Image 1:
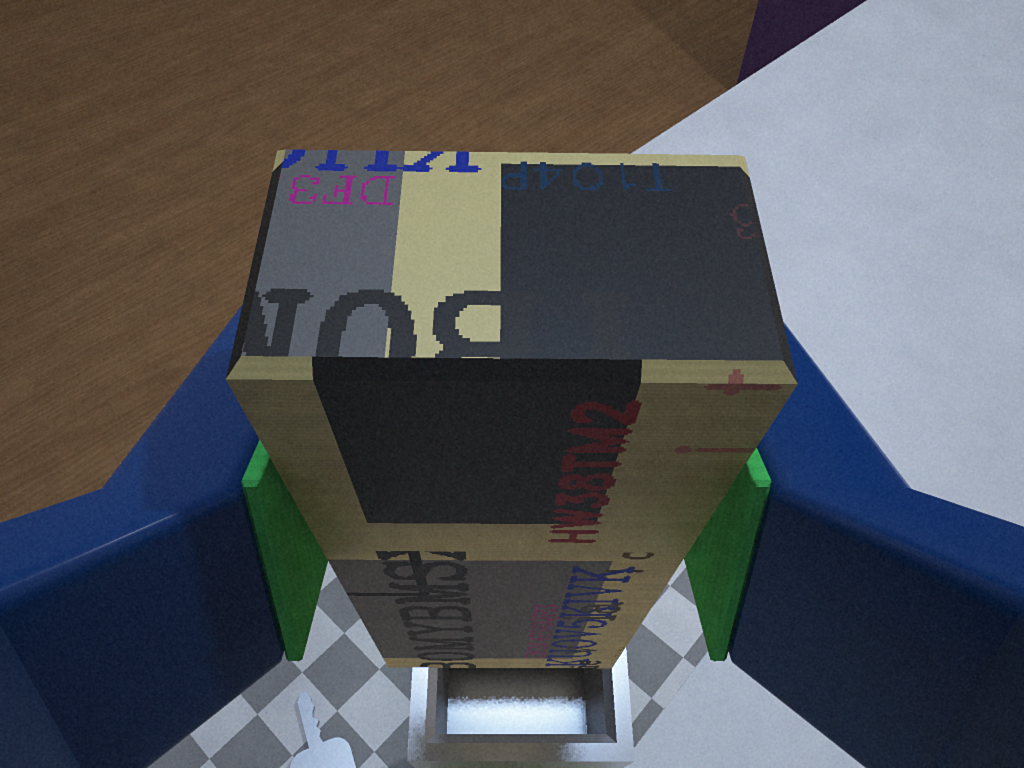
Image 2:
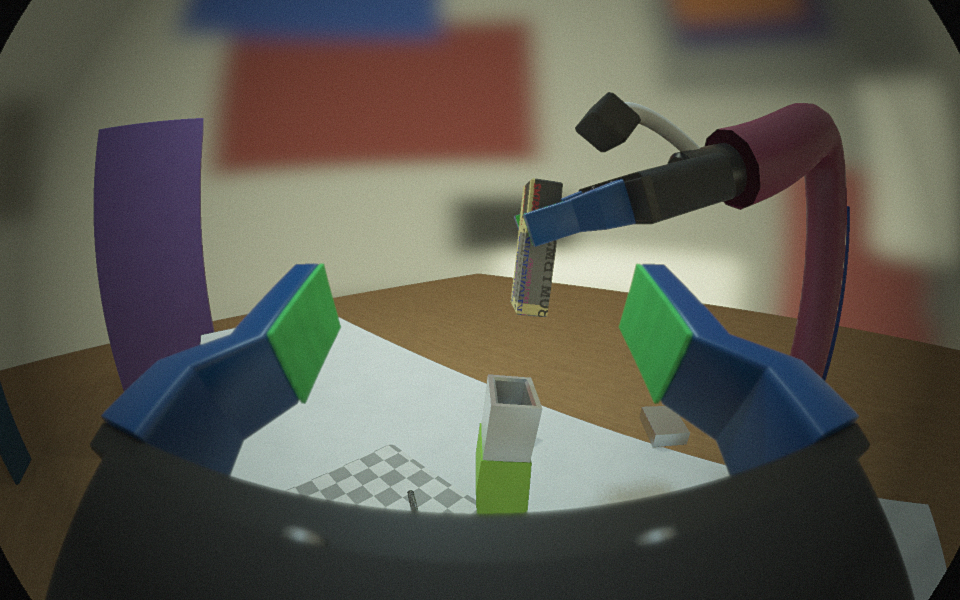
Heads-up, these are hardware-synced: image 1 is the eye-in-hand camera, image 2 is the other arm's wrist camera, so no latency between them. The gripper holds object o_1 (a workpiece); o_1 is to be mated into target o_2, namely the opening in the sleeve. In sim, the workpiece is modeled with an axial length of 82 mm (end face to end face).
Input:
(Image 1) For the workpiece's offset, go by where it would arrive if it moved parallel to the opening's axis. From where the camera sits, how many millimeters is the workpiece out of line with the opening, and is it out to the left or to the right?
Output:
4 mm, to the left
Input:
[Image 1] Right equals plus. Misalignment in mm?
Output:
-4 mm
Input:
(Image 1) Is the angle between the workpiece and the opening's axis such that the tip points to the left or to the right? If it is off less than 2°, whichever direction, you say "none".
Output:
none
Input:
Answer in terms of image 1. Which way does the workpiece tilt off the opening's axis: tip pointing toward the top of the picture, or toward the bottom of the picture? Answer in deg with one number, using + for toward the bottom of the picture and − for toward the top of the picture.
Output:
1
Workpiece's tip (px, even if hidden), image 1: (500, 605)
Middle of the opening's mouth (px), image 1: (520, 676)
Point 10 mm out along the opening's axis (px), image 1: (521, 667)
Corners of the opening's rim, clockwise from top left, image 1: (439, 623), (600, 623), (607, 732), (434, 732)
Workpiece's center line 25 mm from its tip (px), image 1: (502, 551)
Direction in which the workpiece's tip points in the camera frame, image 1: [-0.02, 0.52, 0.86]
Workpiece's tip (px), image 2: (527, 310)
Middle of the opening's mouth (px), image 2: (513, 390)
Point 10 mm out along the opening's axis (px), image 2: (515, 378)
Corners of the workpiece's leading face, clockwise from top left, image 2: (511, 303), (535, 305), (545, 317), (517, 314)
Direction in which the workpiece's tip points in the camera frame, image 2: [-0.10, 0.97, 0.20]
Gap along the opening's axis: 61 mm
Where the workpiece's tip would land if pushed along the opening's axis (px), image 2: (514, 393)
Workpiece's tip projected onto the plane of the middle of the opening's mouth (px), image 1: (500, 677)
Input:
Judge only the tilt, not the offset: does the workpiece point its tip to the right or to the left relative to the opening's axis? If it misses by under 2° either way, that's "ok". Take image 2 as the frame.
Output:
ok
